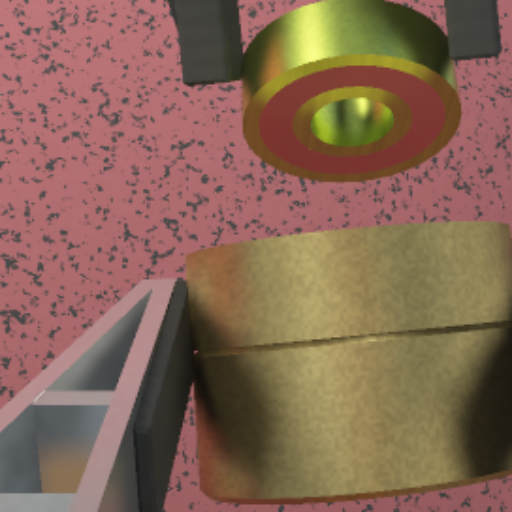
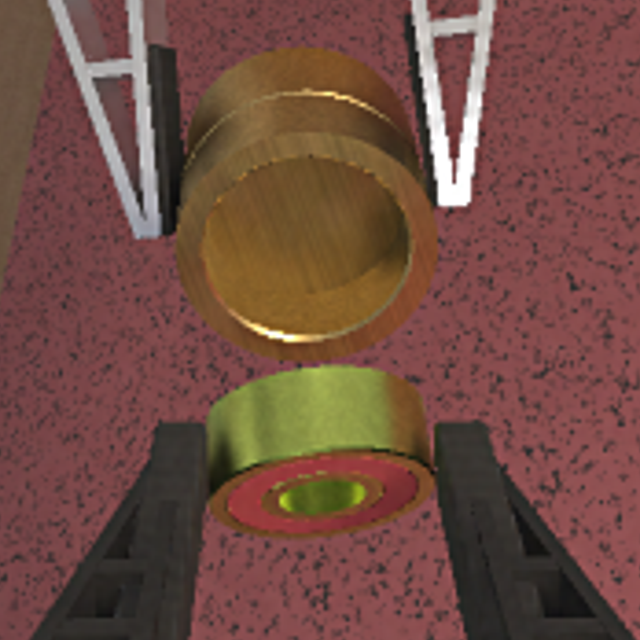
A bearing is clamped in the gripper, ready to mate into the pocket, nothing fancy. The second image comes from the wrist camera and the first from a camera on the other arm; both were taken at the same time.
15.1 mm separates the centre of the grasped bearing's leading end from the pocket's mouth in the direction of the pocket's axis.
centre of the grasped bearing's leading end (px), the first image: (352, 123)
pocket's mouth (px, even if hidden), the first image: (348, 242)
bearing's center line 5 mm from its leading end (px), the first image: (349, 90)
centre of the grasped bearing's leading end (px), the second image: (314, 416)
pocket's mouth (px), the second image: (307, 250)
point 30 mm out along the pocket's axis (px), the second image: (321, 433)
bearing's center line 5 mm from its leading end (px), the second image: (319, 461)
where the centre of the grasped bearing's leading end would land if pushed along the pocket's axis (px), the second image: (308, 327)
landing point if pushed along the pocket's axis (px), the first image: (364, 248)
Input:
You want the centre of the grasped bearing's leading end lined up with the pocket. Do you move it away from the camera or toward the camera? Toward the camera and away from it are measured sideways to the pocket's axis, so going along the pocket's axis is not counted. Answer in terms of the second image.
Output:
toward
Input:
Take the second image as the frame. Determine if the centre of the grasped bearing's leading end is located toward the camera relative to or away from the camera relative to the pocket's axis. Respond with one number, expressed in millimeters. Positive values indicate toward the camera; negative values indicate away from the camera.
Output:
-11.9
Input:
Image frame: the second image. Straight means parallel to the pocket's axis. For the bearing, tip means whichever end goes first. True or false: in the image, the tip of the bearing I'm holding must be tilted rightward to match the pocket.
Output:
True
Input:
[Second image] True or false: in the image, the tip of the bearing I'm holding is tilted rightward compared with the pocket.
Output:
False
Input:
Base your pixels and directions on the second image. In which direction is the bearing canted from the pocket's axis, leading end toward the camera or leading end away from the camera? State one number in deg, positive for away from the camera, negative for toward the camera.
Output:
-25
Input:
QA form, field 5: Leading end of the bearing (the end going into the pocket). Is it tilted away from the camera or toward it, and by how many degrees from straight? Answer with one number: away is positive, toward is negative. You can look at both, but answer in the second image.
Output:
-25°
